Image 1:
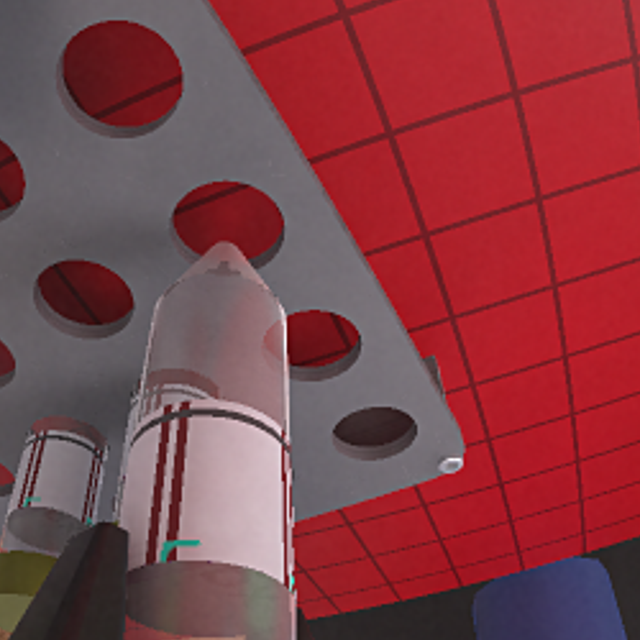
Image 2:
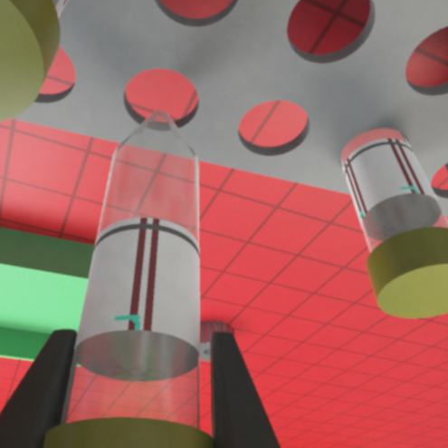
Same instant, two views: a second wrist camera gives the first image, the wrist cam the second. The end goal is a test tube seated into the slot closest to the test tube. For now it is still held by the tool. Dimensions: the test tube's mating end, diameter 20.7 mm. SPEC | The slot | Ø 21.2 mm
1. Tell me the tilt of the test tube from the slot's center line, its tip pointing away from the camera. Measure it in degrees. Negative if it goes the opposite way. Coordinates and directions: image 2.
-0.1
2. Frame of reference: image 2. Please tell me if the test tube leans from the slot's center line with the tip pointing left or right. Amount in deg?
0.4 deg left
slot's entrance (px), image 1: [227, 230]
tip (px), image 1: [224, 253]
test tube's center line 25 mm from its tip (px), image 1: [217, 354]
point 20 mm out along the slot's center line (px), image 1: [222, 301]
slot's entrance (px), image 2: [161, 101]
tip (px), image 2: [160, 117]
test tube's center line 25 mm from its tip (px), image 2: [153, 184]
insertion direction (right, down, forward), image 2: [0.00, -0.71, 0.71]
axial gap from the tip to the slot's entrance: 7.3 mm
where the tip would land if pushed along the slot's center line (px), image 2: [161, 101]
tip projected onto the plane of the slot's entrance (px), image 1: [226, 230]
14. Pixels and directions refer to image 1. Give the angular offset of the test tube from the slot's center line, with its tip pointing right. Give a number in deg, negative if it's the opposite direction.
0.2
